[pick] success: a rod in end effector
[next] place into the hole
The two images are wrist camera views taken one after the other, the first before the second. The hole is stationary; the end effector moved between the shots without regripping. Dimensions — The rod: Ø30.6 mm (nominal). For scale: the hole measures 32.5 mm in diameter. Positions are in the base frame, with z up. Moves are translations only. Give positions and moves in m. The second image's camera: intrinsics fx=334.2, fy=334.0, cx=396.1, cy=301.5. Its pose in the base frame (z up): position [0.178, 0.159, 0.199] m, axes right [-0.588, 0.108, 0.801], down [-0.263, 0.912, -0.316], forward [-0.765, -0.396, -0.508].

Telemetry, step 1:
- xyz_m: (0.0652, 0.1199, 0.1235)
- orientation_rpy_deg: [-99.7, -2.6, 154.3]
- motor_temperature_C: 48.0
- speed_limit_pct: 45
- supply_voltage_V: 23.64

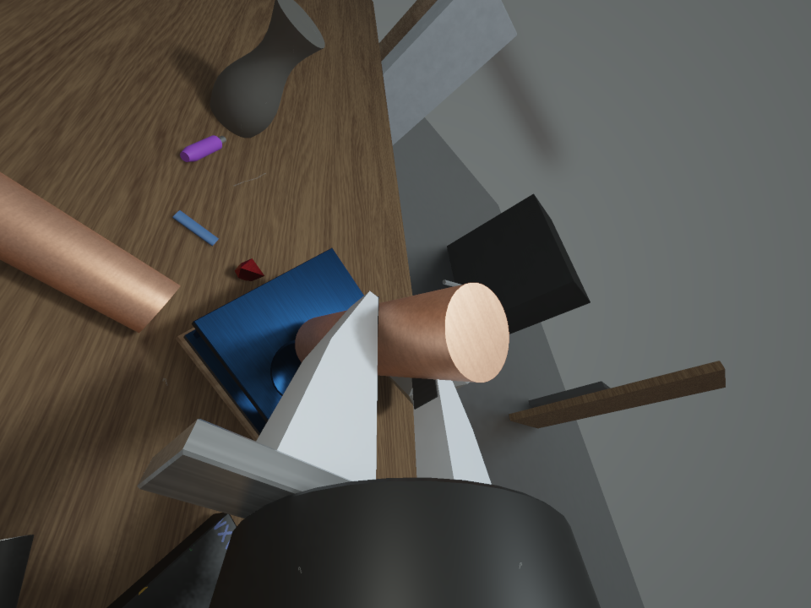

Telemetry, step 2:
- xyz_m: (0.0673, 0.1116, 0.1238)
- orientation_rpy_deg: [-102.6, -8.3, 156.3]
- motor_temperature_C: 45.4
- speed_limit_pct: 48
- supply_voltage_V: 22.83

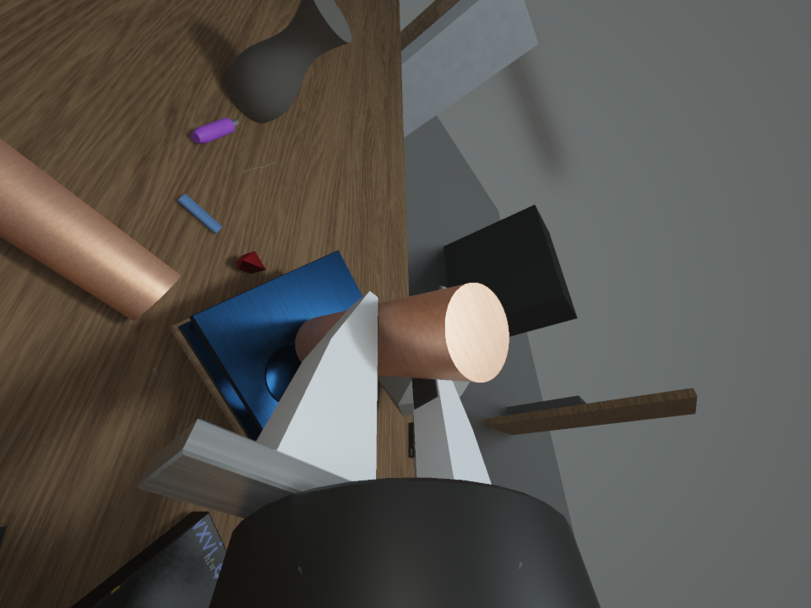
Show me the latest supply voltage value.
22.83 V
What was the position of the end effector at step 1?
(0.0652, 0.1199, 0.1235)
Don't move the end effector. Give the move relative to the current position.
(0.0000, 0.0000, 0.0000)
